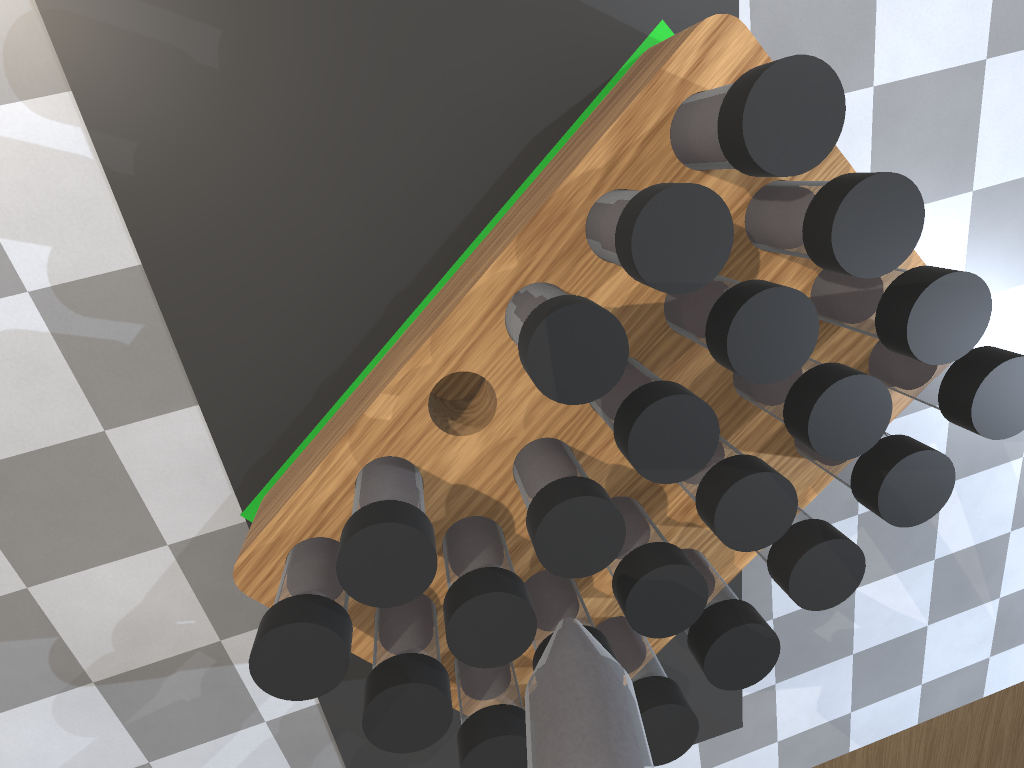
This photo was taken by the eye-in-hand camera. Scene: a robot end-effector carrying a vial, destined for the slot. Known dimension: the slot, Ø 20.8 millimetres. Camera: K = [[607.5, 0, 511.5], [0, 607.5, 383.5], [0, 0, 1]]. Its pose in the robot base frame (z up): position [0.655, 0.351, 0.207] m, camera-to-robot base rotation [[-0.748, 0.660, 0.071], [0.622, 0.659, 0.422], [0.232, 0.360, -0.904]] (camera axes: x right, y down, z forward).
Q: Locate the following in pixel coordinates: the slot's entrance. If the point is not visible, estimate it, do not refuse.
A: [462, 404]
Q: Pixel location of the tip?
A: [569, 627]
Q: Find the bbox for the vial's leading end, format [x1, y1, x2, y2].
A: [557, 617, 581, 636]
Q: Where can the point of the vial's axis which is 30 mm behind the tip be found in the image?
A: [587, 753]
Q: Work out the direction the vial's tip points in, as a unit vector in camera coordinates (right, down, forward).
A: [-0.01, -0.32, 0.95]
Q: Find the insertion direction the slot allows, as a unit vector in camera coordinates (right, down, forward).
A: [-0.18, -0.31, 0.93]
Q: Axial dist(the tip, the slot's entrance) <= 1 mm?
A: no
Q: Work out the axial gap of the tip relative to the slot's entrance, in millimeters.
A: 68 mm
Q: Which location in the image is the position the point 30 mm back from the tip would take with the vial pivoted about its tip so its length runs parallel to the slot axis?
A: [616, 750]
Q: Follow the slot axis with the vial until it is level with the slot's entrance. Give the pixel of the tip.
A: [512, 479]
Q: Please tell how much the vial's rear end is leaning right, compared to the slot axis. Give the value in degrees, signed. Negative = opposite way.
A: -9
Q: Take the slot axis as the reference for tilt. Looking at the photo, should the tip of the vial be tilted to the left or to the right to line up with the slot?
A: To the left.
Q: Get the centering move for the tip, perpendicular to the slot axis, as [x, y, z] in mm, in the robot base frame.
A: [-5.7, -30.0, -2.3]
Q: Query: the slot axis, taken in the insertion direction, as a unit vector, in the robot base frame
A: [-0.01, 0.08, -1.00]
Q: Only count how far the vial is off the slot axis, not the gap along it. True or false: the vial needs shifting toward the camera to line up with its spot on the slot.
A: True
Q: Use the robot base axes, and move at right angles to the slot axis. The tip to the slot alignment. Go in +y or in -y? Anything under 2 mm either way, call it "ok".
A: -y
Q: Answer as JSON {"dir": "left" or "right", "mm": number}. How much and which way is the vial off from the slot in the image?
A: {"dir": "right", "mm": 7}
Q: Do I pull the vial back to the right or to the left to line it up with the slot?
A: left
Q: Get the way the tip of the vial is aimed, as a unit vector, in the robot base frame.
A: [-0.14, 0.18, -0.97]
